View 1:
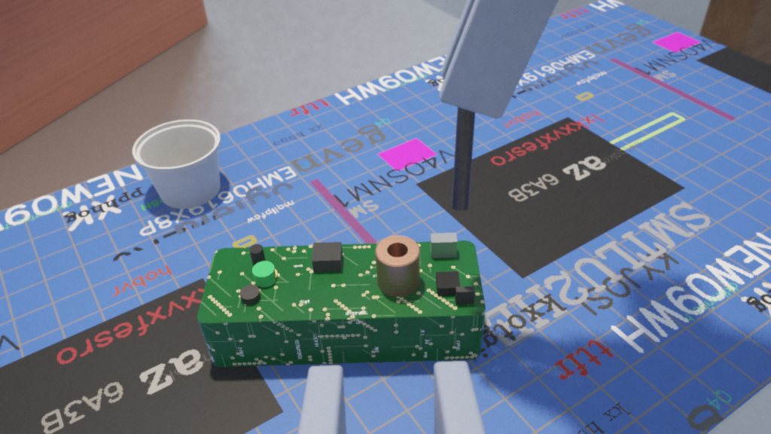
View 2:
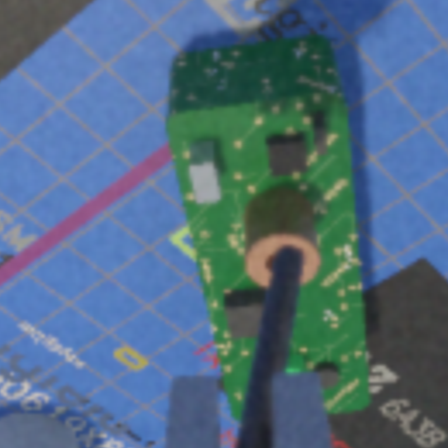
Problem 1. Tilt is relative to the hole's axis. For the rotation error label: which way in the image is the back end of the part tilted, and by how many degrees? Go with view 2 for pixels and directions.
Left, 11°

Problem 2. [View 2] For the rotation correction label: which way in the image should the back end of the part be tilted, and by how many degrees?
Right, 11°

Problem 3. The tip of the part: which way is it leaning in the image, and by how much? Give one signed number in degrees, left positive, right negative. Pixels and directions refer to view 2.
-11°

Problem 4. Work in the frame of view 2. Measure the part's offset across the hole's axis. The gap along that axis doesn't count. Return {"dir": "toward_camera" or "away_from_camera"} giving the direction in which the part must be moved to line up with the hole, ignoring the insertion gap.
{"dir": "away_from_camera"}

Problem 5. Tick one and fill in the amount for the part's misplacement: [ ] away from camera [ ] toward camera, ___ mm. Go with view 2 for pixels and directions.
Toward camera, 19.5 mm

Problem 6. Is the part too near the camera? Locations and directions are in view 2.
Yes
